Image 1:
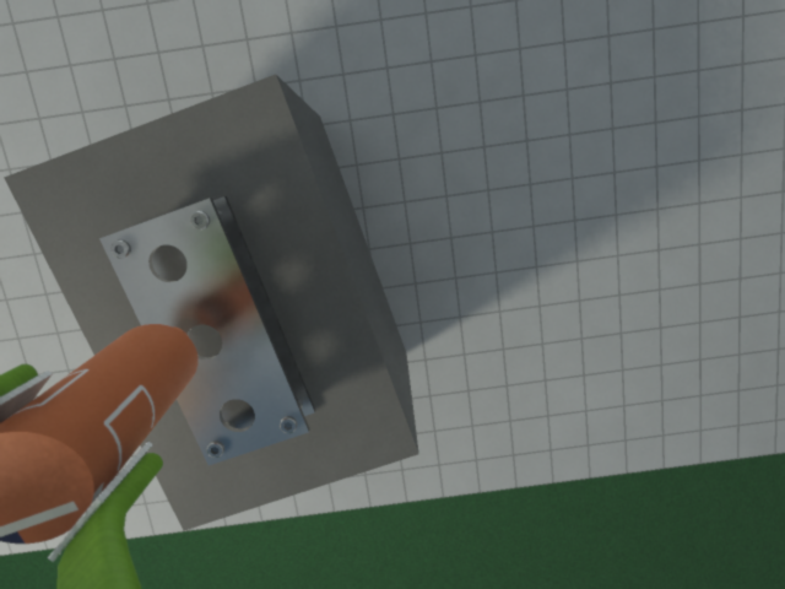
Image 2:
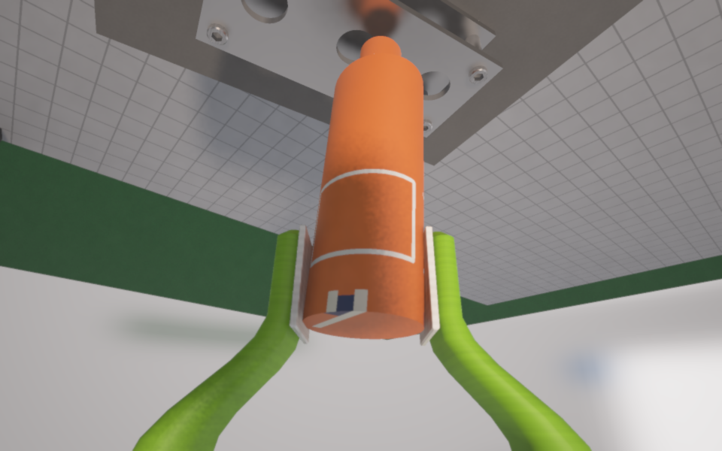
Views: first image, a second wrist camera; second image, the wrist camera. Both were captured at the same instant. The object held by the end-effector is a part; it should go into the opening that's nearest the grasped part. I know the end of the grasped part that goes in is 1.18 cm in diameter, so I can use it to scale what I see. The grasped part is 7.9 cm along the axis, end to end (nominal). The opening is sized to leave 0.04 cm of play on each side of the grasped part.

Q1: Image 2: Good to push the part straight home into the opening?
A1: Not yet. Tilt the part's tail end 3 degrees right, pivoting on its tip. Shift the part 7.1 mm left and 3.6 mm to the far side. Then slide it straight in.
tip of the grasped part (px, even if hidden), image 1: (173, 343)
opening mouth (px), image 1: (203, 342)
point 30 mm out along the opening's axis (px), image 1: (167, 374)
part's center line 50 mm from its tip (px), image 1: (98, 415)
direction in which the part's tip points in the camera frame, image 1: [-0.06, -0.25, 0.97]
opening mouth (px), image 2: (356, 48)
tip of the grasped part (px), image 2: (380, 53)
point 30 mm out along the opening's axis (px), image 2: (354, 123)
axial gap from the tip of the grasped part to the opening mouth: 6.5 mm
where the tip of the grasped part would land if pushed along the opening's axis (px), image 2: (380, 38)
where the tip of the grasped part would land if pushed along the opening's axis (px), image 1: (180, 337)
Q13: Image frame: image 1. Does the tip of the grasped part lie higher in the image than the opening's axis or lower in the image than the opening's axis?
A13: higher
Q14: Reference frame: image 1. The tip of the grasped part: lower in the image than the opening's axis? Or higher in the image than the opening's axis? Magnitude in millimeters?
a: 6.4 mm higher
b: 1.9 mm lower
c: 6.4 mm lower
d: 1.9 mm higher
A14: d
